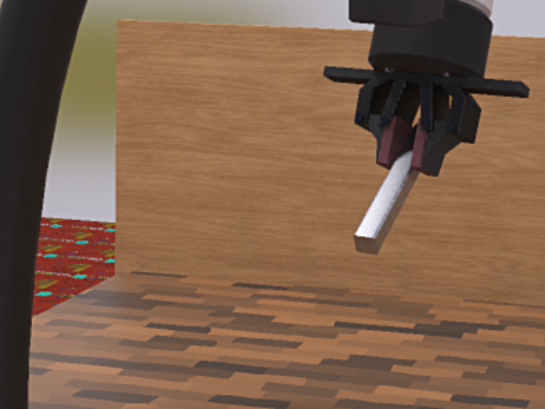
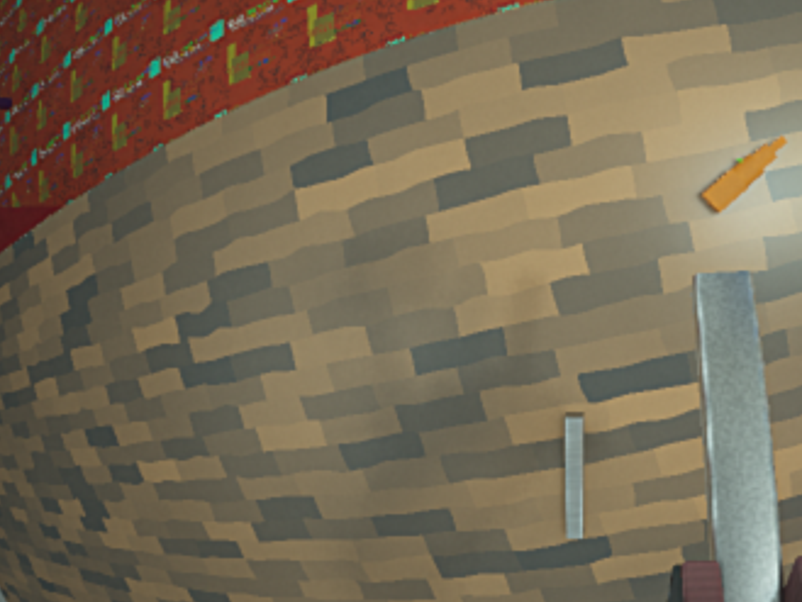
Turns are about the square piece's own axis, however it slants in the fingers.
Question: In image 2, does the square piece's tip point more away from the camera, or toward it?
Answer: Away
